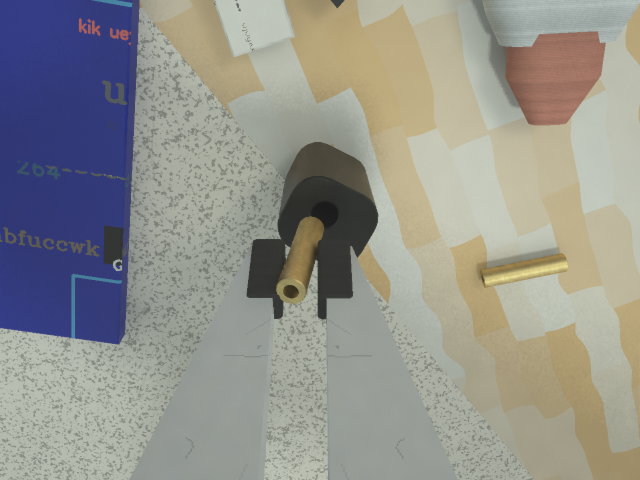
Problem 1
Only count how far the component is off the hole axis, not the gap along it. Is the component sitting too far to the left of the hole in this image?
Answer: Yes
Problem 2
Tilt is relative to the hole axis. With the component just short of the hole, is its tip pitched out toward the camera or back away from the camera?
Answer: Out toward the camera
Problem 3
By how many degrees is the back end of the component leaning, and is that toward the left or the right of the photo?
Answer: 8°, toward the left.
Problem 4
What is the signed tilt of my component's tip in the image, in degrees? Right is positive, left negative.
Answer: 8°
